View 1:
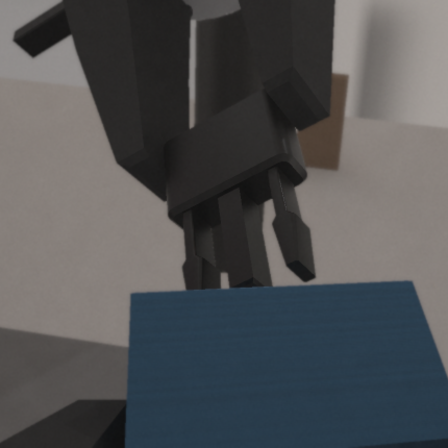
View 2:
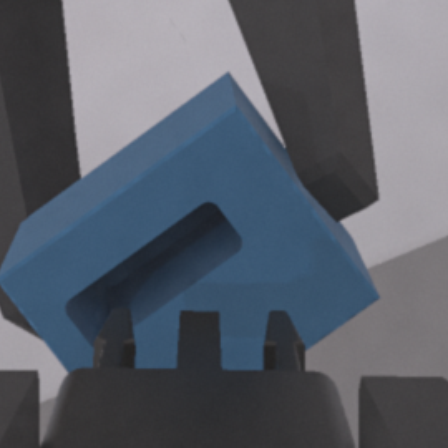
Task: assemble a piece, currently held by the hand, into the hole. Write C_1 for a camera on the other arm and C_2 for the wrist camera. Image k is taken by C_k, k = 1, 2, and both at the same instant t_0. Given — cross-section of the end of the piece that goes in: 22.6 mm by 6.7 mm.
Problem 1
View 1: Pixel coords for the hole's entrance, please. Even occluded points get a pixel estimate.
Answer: [283, 332]

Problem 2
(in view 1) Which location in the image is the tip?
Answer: [252, 293]

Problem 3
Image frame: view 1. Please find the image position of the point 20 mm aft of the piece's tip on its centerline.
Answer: [237, 199]

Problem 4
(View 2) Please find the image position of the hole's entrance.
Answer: [153, 275]

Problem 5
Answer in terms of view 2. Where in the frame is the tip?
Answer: [199, 338]

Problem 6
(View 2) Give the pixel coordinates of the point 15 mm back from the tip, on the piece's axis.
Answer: [198, 393]

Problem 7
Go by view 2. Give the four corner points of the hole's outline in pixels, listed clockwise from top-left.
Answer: [60, 306], [211, 197], [247, 245], [96, 353]

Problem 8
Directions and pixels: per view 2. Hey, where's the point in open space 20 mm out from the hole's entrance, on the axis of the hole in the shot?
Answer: [148, 348]

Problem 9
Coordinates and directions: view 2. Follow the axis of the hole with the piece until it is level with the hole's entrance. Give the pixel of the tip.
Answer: [197, 298]

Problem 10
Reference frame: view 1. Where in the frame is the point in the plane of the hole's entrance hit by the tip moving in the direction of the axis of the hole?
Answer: [261, 356]

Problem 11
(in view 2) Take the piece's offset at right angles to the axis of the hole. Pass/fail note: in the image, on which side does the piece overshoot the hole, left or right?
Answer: Right

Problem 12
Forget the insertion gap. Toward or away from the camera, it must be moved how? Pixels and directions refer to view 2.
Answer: Toward the camera

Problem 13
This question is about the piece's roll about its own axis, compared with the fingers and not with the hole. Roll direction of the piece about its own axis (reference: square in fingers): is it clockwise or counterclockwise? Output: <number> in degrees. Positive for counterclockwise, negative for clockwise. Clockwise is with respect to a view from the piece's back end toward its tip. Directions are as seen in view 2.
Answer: 0

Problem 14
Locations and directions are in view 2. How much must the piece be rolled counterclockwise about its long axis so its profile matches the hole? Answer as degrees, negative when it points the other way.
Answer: +37

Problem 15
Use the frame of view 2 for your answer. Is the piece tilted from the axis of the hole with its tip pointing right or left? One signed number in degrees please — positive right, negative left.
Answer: +1

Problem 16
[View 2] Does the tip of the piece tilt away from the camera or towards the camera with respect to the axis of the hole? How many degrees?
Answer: 4° away

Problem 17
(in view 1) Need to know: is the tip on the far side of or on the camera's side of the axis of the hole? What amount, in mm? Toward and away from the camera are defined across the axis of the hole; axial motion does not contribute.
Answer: 5.0 mm to the far side
